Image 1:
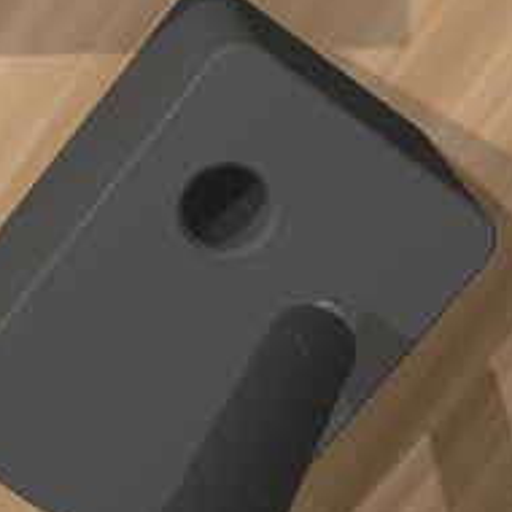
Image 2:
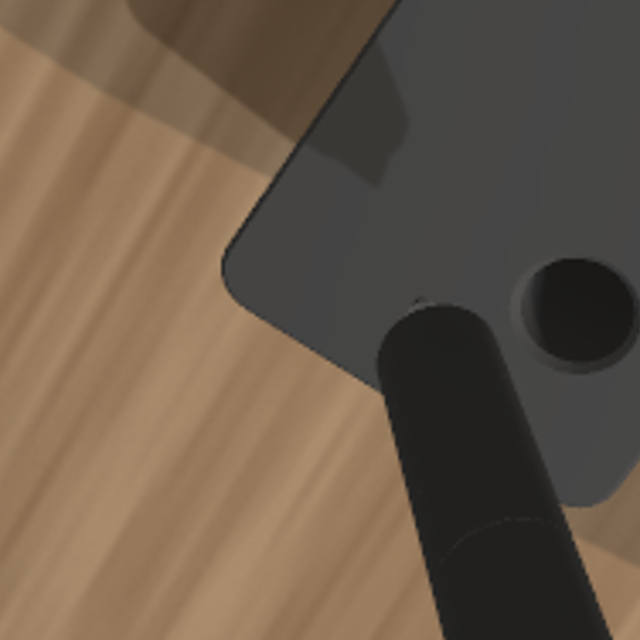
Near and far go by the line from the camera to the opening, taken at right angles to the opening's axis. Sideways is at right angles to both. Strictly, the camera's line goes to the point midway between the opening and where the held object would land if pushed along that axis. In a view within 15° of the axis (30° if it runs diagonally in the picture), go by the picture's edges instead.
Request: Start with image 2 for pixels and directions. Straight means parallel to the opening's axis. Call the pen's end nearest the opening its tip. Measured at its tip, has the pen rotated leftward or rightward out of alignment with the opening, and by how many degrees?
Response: Leftward, 17.9°

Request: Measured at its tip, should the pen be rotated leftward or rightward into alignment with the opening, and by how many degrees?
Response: Rightward, 17.9°

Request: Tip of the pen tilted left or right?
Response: Left

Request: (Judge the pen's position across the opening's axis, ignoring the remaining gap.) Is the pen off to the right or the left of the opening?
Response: It's off to the left.
